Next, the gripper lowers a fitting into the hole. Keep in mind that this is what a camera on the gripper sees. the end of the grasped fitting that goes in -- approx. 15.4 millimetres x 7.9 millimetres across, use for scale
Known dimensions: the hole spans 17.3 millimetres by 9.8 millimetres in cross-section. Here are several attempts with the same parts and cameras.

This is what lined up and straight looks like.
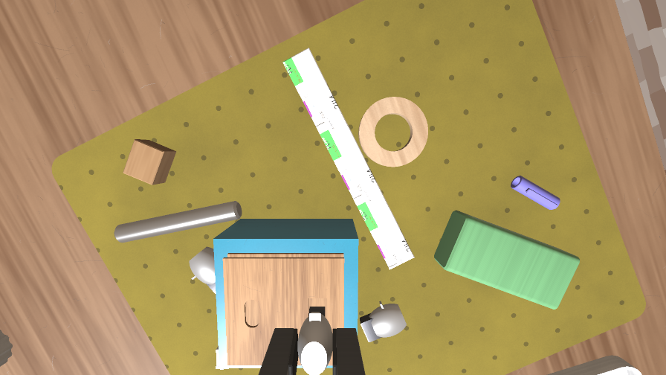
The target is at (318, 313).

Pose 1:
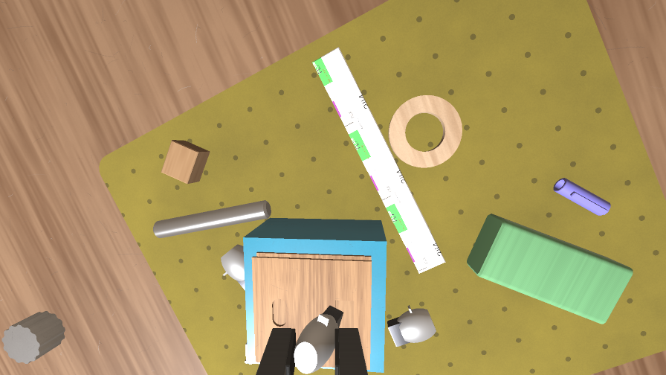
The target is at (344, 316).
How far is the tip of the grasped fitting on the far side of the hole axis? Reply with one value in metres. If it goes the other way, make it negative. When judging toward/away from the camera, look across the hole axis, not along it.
-0.0003
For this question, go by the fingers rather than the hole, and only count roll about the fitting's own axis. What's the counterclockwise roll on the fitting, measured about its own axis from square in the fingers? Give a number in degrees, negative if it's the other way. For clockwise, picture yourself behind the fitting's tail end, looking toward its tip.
-16
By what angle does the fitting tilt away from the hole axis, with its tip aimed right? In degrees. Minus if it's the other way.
18
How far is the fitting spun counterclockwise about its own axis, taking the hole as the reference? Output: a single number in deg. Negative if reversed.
-16
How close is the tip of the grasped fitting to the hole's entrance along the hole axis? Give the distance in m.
0.0067 m

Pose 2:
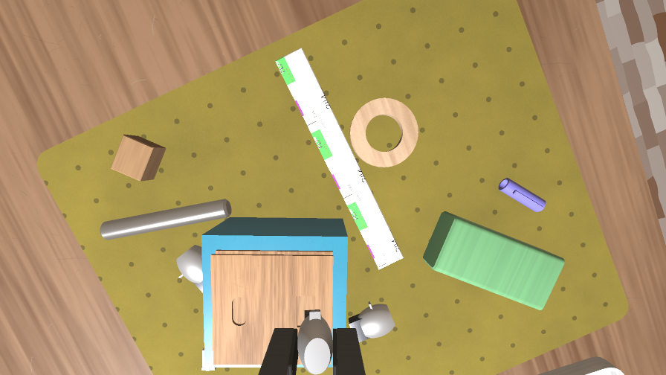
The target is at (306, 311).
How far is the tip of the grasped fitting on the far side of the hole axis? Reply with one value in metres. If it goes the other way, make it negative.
0.0033
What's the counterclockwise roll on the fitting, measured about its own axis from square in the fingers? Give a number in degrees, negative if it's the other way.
0
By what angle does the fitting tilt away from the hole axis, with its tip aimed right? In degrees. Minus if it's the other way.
-6
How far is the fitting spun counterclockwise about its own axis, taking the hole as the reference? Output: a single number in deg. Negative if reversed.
1
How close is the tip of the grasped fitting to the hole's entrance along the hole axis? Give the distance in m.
0.0057 m

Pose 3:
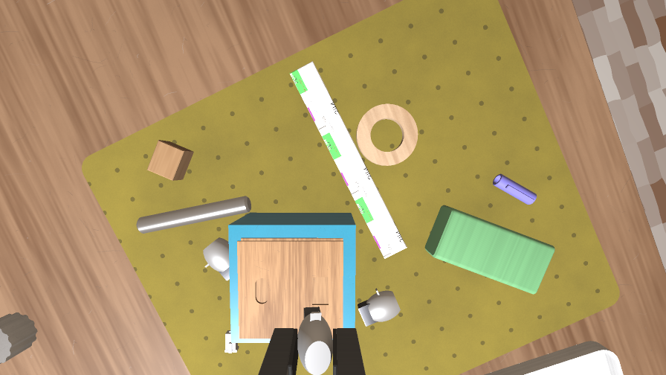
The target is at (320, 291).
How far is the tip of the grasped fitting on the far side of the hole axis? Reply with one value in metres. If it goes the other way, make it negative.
0.0041
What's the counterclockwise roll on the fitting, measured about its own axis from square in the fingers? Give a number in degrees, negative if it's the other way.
-1
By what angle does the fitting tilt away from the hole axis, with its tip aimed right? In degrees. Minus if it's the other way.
-10
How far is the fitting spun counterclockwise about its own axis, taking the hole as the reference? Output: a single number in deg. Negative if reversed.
-1
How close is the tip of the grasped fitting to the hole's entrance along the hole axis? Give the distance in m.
0.0281 m

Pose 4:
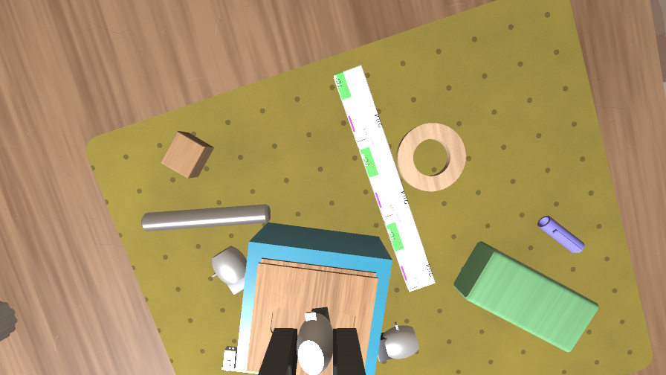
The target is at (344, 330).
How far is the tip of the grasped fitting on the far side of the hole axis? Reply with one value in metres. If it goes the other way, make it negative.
-0.0080
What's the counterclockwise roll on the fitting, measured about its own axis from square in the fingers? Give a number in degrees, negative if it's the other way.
10
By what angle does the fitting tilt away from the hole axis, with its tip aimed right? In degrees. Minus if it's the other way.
8
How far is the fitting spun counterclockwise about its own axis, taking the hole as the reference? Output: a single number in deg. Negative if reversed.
18
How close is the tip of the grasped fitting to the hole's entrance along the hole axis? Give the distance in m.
0.0054 m

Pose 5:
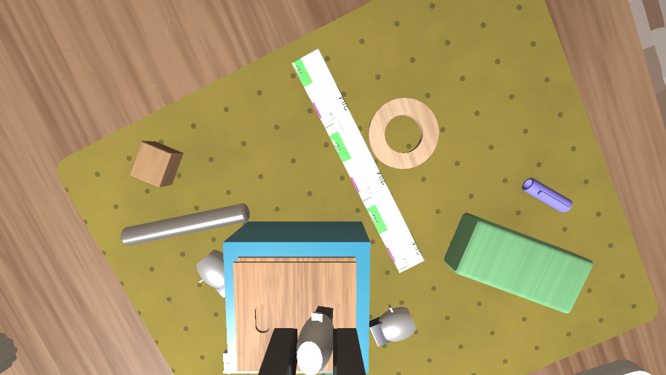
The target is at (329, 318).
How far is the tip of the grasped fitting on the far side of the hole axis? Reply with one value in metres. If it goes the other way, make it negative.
-0.0011
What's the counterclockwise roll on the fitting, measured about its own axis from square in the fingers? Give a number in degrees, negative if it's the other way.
-3
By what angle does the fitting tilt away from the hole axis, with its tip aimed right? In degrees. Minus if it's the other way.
11
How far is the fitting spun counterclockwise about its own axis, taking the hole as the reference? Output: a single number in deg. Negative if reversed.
-3
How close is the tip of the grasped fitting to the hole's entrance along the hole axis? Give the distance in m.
0.0036 m

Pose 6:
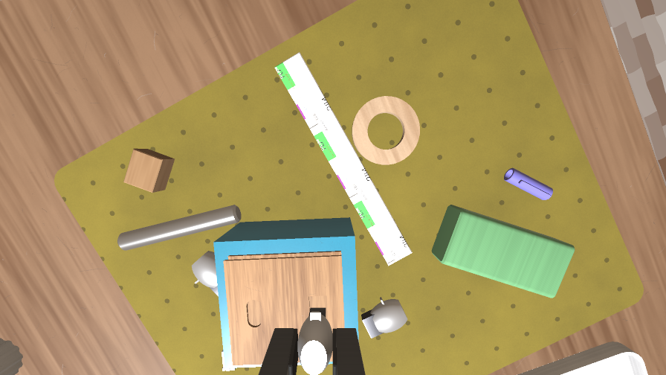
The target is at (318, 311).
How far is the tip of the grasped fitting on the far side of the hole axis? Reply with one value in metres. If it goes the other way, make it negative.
0.0002
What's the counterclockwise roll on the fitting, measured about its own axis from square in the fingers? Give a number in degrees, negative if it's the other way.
0
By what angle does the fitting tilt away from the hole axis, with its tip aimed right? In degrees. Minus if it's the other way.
1
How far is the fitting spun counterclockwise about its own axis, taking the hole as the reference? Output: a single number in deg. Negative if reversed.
-2
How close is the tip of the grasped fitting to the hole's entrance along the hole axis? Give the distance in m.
0.0099 m

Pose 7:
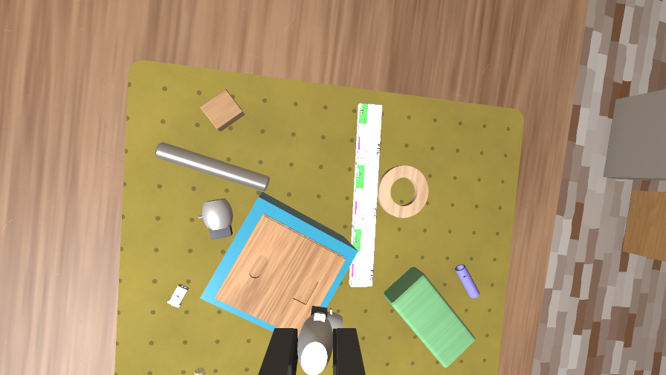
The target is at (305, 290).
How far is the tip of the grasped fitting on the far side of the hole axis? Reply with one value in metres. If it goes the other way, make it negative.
-0.0029
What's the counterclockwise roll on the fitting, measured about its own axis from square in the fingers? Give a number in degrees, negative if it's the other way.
-9
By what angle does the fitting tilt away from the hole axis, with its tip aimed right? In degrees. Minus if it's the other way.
11
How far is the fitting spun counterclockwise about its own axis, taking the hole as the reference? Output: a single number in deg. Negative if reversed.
22
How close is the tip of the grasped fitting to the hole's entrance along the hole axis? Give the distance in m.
0.0478 m
